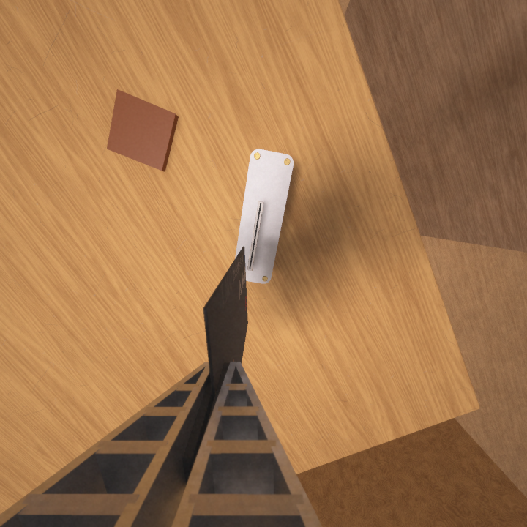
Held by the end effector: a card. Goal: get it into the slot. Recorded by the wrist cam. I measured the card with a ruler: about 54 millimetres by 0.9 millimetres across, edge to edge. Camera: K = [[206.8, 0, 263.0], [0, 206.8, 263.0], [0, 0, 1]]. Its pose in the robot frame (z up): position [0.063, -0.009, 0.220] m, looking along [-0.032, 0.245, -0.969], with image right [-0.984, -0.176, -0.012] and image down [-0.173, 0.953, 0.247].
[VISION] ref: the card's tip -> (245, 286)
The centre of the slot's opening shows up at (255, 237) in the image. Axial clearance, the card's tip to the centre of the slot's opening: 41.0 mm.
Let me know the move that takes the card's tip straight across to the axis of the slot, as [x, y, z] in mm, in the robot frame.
[0.5, -27.7, 0.0]
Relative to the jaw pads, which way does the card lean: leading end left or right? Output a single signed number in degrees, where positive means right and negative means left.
0
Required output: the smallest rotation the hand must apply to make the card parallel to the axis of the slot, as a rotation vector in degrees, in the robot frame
[0, 0, 0]
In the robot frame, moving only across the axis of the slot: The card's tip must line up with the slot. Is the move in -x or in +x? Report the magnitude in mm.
+x, 0.5 mm
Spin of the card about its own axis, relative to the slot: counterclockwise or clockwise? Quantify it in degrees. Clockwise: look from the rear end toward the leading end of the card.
Counterclockwise, 11 degrees
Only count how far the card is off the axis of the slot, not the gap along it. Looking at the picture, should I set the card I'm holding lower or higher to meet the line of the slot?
higher
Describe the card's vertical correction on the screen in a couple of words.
Move it up
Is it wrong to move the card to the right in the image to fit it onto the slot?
No
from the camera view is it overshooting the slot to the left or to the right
to the left
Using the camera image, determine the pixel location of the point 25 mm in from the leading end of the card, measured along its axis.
(241, 302)
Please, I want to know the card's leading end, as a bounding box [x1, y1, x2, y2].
[243, 248, 247, 321]
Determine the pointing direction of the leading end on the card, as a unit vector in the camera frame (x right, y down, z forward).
[0.01, -0.25, 0.97]
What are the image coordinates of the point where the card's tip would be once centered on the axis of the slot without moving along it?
(251, 245)
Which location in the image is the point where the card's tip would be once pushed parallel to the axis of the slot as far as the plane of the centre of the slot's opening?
(250, 269)
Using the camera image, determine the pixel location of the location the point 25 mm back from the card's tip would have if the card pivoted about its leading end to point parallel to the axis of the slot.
(241, 302)
